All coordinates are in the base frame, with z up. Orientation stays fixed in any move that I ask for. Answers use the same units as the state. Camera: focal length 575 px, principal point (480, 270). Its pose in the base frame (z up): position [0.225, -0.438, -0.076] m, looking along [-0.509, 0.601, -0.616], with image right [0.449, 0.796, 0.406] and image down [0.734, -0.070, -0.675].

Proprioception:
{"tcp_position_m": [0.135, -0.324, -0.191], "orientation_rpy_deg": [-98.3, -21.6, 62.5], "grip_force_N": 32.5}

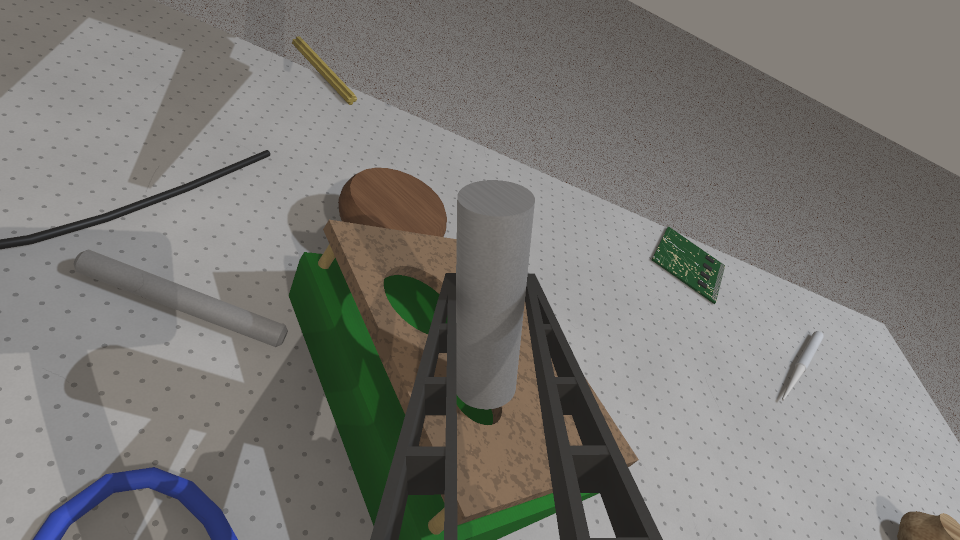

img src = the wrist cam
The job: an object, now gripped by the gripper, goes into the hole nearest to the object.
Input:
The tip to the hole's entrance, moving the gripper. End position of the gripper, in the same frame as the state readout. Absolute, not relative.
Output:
[0.136, -0.324, -0.198]
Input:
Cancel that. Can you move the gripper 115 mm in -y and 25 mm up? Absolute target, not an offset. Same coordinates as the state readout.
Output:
[0.135, -0.439, -0.166]
